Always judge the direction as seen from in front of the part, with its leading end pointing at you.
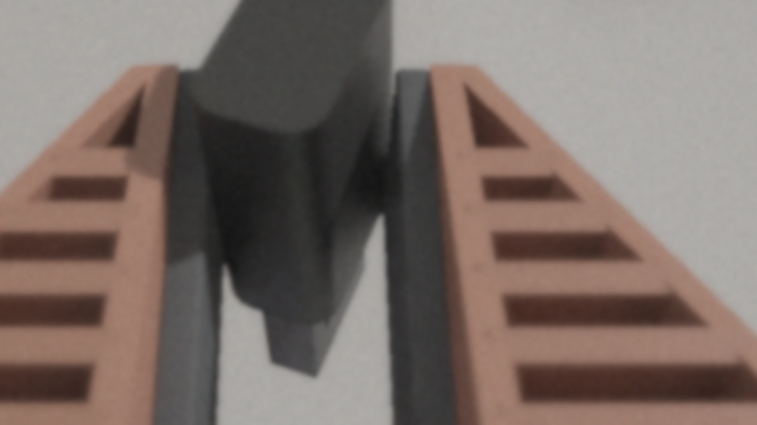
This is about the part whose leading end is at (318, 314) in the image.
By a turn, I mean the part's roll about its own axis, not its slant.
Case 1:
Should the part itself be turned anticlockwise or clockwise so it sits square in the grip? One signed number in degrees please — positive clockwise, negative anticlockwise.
22
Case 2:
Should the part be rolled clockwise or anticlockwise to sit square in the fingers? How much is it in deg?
clockwise, 22°
